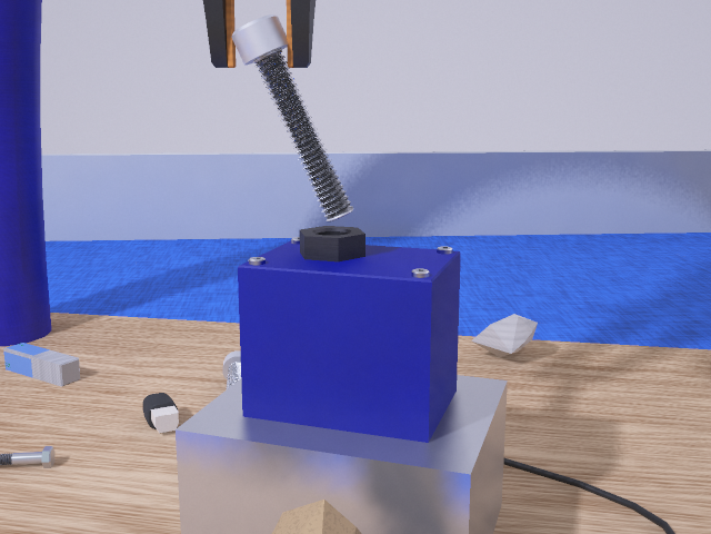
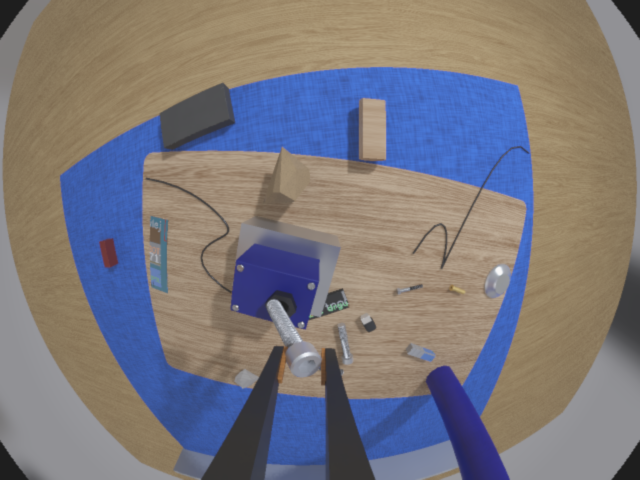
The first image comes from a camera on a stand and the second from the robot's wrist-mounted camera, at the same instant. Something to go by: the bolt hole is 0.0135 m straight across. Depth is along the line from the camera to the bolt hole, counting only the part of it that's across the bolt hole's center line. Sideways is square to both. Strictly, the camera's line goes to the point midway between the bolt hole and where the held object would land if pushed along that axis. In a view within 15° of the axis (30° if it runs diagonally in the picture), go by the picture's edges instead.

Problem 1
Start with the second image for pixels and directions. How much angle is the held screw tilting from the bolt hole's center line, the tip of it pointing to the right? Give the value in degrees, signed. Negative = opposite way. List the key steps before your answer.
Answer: Tip at (273,305)
50 mm back along its center line: (291,339)
If it were straight, that would be at (259,342)
The difference has a component of 29.8 px to the right
At about 1.58 px/mm, that's 29.8 / 1.58 = 18.9 mm
Its back end leans asin(18.9 / 50) = 22° that way, so its tip points to the left
Answer: -22
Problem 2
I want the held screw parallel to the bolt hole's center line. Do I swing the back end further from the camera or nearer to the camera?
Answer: further
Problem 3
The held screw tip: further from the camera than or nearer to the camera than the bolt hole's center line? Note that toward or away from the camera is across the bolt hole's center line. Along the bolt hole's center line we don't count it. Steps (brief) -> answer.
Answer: The second image: tip at (273,305), bolt hole at (280,308)
The first image: tip at (340,216), bolt hole at (331,231)
Let g be the gap along the axis, d the offset away from the second image's camera, and s the offset to the right in the second image
s ≈ -6.1 mm
In the second image it looks -0.3 mm out along the axis: 0.52 g + 0.85 d + 0.02 s = -0.3
In the first image it looks 6.0 mm out along the axis: 0.98 g + 0.16 d + 0.08 s = 6.0
Solving: g = 7.4 mm, d = -4.7 mm
Answer: nearer
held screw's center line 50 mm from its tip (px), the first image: (285,94)
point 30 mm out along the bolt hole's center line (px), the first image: (331,155)
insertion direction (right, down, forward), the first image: [0.00, 0.97, 0.23]
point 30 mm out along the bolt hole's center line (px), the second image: (274,327)
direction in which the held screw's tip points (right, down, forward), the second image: [-0.40, -0.20, 0.89]
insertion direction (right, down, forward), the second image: [0.01, -0.23, 0.97]
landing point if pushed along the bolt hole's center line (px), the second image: (275,301)
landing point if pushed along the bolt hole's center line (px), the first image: (340,234)
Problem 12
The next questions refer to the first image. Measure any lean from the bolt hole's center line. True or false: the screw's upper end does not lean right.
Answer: true
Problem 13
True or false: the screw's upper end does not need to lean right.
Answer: false
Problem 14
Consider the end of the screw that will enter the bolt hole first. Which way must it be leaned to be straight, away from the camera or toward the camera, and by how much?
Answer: Away from the camera, 2°
